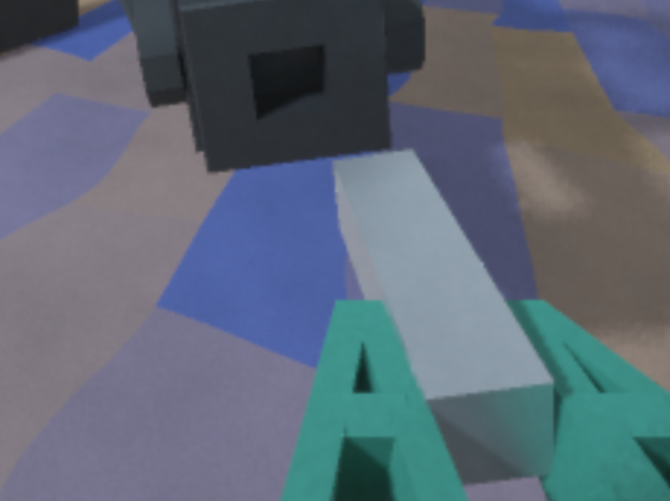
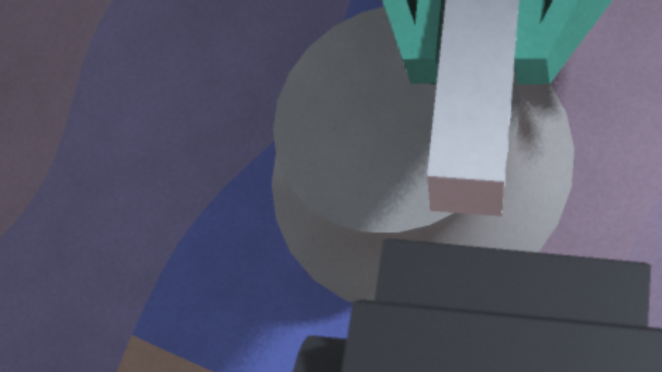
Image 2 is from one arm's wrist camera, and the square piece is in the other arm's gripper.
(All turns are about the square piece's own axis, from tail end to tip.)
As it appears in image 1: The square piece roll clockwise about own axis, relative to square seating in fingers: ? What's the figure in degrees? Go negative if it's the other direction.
-9
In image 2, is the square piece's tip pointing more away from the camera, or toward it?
toward
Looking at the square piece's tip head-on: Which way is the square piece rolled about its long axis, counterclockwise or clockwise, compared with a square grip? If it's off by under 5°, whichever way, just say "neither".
clockwise
